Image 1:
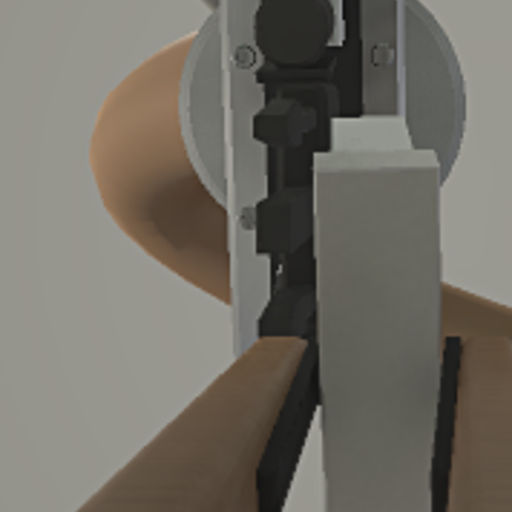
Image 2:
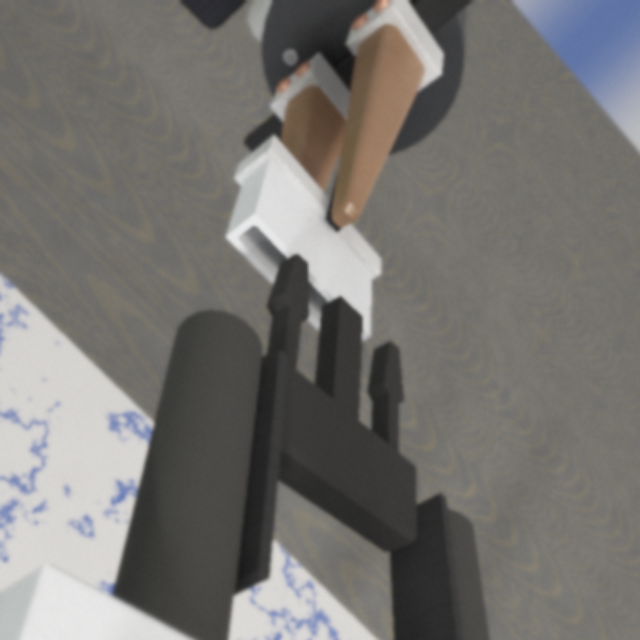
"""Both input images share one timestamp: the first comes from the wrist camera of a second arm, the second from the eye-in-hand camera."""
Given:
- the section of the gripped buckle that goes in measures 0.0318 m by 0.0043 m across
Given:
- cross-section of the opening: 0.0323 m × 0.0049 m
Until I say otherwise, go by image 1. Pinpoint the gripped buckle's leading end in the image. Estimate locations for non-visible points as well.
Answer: [272, 229]
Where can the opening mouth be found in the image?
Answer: [372, 271]
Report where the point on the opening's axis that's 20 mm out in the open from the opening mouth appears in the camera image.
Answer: [368, 227]
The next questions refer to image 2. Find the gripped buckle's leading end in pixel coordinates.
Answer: [342, 309]
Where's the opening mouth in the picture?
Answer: [301, 288]
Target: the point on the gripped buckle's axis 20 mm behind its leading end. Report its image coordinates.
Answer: [336, 395]
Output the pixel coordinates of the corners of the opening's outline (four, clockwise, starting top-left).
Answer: [236, 237], [254, 223], [360, 335], [342, 347]
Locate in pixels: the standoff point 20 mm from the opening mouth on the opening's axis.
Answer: [292, 346]
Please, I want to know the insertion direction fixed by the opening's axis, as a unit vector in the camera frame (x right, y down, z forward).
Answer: [0.03, -0.66, 0.75]
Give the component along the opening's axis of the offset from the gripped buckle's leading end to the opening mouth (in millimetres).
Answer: 19.4
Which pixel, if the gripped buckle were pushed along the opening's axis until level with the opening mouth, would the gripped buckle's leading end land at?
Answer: [346, 255]
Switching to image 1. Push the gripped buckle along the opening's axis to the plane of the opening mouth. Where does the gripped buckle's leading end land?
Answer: [264, 273]
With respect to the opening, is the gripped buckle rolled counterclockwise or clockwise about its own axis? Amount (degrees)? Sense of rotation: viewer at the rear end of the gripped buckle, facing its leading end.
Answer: 0°
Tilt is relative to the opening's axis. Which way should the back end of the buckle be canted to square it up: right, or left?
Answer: It should be canted left.
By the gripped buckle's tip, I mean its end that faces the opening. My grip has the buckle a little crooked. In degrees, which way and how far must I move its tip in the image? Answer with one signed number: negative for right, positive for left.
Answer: -8°
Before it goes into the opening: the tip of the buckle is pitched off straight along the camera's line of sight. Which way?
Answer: Toward the lens
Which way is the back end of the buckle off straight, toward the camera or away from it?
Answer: Away from the camera, by 7°.
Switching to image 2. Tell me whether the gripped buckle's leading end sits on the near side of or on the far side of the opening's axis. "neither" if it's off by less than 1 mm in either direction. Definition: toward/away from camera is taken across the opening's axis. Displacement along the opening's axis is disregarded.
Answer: near side
